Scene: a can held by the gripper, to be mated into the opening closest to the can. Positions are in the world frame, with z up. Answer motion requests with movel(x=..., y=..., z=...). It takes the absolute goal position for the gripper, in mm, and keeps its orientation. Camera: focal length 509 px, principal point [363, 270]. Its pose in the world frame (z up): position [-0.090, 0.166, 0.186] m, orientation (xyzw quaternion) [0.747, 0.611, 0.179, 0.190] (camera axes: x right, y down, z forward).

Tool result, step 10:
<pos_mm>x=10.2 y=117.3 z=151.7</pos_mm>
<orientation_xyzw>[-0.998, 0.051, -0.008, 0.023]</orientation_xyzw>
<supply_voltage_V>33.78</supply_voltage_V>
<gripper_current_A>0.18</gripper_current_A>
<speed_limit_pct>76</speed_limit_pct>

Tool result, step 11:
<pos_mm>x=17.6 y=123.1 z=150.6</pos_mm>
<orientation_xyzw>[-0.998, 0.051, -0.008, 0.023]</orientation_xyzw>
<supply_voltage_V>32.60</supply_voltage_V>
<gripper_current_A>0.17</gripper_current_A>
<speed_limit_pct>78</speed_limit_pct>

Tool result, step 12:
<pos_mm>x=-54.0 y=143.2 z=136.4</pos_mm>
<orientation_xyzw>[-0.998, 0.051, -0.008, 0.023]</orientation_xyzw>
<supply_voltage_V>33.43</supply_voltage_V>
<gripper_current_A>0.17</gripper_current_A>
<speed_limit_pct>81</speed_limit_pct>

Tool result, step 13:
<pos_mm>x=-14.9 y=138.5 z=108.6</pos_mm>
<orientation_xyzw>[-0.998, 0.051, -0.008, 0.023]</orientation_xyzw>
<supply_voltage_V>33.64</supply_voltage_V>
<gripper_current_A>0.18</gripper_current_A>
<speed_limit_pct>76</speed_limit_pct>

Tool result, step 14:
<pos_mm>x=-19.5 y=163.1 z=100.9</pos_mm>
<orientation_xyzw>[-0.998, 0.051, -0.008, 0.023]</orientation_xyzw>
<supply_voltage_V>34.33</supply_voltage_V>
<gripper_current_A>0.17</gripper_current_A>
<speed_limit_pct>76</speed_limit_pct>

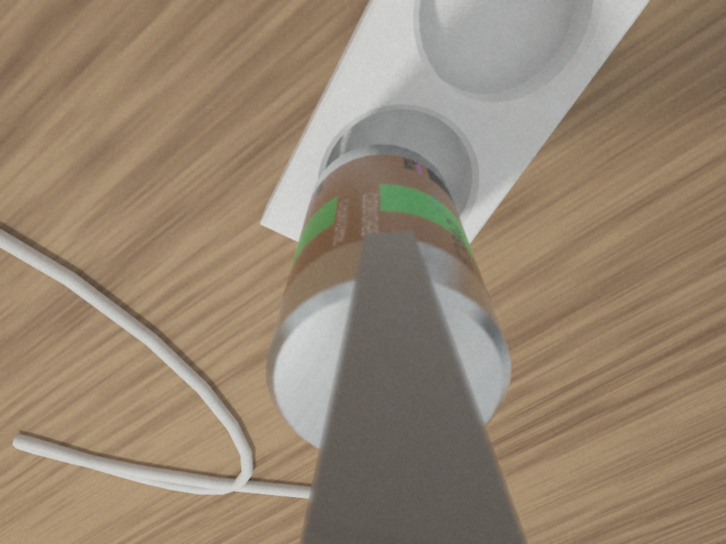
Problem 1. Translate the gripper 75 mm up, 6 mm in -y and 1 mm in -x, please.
movel(x=-20.5, y=157.1, z=175.9)
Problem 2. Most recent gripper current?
0.17 A
